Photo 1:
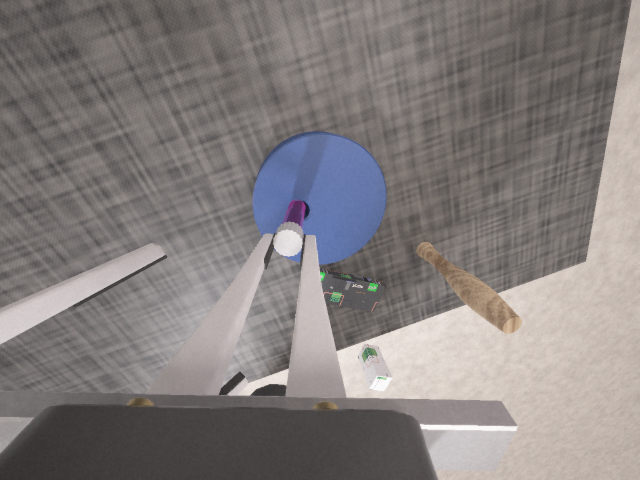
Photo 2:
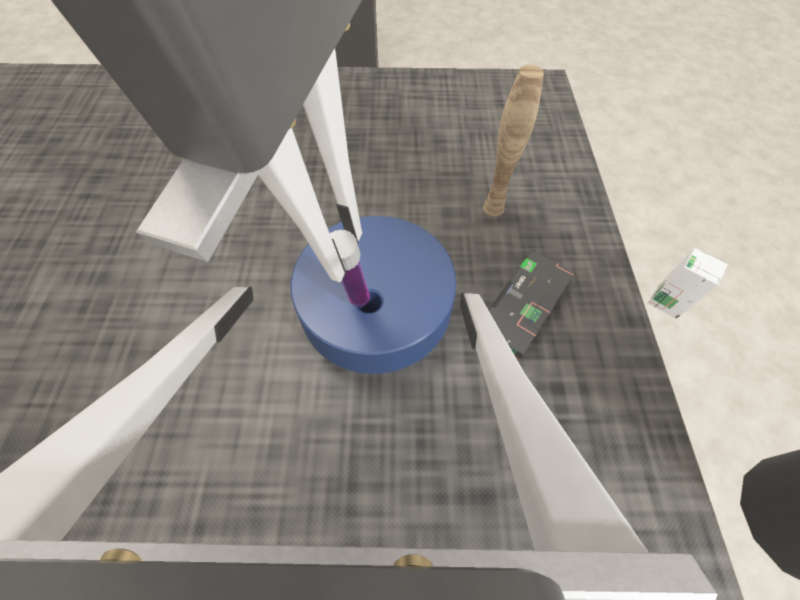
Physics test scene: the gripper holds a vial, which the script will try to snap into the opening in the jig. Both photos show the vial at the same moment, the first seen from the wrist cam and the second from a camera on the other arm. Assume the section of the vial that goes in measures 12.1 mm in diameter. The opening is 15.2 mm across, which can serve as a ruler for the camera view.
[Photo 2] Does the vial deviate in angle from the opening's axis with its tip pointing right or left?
right
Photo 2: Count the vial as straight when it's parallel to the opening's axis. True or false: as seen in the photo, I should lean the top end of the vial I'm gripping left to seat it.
False
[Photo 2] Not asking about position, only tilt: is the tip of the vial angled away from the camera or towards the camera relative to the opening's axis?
away
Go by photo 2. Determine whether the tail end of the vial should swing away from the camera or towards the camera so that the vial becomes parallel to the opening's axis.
away
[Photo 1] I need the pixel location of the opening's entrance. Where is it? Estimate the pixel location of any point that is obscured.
x=300, y=211
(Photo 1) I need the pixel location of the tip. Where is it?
x=297, y=207
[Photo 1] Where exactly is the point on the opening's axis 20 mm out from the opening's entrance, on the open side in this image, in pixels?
x=302, y=220
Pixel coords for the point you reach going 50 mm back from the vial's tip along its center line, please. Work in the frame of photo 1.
x=290, y=234
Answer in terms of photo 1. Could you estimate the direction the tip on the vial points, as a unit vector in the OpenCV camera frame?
[0.00, -0.41, 0.91]
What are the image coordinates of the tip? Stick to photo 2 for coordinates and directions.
x=359, y=297
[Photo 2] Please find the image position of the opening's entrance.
x=369, y=301
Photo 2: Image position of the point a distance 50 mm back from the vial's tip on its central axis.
x=344, y=257
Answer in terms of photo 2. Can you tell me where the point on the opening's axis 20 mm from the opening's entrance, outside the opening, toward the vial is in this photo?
x=366, y=282
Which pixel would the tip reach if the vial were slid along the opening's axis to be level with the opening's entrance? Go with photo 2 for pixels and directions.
x=360, y=302
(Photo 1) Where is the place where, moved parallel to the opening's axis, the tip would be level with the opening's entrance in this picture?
x=296, y=205
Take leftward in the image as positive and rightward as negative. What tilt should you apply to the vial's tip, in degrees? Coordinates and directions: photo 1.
9°
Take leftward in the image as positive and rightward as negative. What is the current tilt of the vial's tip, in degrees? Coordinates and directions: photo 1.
-9°
